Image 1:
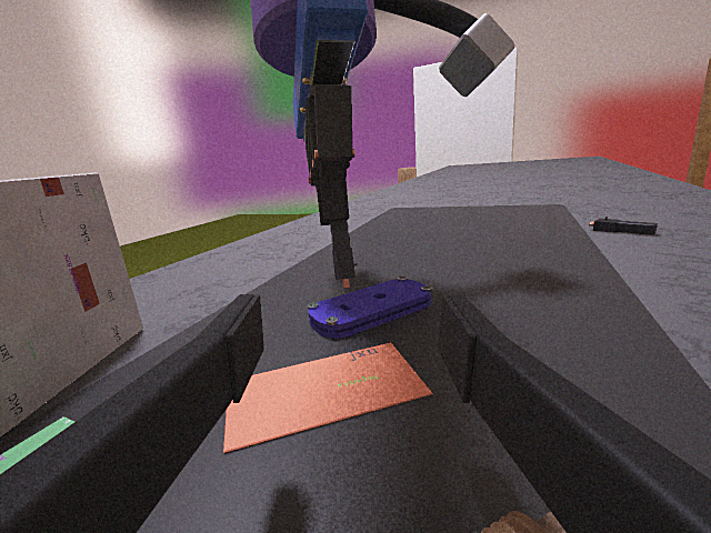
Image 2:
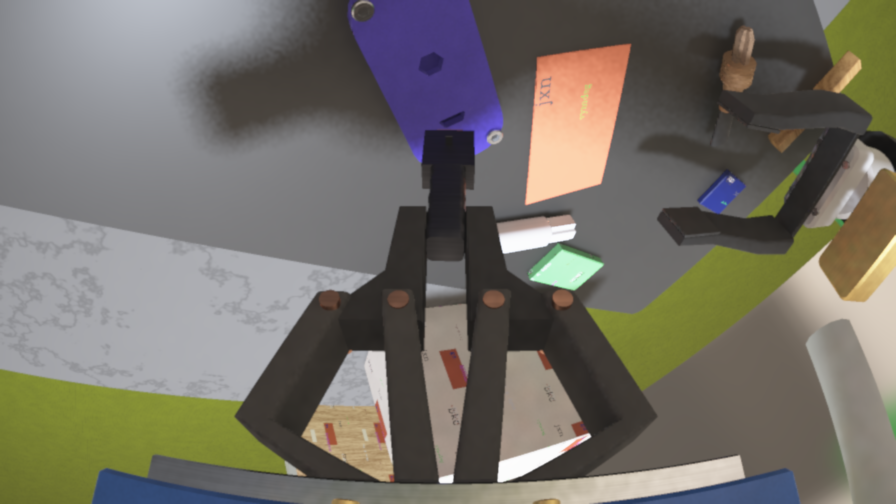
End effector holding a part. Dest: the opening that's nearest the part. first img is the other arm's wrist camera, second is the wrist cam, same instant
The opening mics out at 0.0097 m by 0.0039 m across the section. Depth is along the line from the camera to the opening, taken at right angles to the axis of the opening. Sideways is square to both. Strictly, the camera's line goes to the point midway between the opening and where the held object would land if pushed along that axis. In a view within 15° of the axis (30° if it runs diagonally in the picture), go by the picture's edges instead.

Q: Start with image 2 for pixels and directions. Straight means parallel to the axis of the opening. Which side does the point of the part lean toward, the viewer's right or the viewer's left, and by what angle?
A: The viewer's right, 17°

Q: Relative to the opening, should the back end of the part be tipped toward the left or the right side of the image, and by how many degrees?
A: Toward the right side, 17 degrees

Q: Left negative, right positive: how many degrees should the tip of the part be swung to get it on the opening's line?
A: -17°

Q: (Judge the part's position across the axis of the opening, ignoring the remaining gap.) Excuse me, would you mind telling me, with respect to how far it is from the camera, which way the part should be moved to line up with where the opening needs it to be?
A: Farther from the camera

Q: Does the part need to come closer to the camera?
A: No.

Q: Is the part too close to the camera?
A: Yes.

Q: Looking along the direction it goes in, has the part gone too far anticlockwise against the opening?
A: No

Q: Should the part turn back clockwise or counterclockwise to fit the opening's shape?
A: counterclockwise

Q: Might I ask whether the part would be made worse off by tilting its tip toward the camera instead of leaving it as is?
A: No

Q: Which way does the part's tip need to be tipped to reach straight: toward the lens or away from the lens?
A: Toward the lens, by 11°.

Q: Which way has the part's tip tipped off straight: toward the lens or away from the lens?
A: Away from the lens, by 11°.

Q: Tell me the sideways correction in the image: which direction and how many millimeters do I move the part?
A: Right, 3.1 mm
